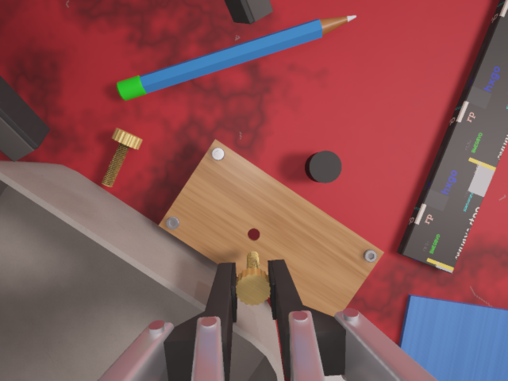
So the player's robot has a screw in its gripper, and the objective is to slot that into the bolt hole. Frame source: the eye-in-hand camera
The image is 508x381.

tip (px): (252, 256)
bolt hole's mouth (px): (253, 234)
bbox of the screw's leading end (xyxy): [247, 251, 258, 261]
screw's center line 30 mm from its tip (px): (253, 289)
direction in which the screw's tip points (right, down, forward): [-0.02, -0.26, 0.97]
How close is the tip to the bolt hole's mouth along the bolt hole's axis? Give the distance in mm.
Unclear from nearly end-on: roughly 0 to 12 mm. A side view would help.
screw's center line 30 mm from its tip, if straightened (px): (252, 275)
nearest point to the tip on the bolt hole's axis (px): (253, 237)
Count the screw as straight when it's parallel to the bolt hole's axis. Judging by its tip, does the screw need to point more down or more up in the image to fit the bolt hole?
down
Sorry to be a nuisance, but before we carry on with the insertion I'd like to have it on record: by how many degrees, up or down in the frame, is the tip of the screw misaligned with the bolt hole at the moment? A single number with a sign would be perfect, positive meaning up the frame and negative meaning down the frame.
+11°
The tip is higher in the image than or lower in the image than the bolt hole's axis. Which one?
lower
